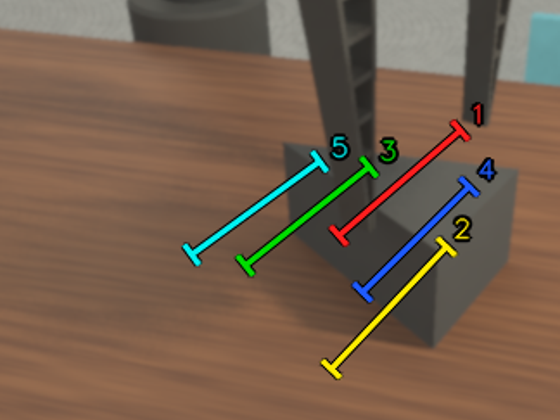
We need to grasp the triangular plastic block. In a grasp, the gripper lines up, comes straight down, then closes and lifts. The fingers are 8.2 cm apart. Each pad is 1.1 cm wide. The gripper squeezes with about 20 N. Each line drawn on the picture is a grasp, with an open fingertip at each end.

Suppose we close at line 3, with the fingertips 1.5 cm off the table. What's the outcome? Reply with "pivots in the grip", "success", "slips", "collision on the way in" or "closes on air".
success
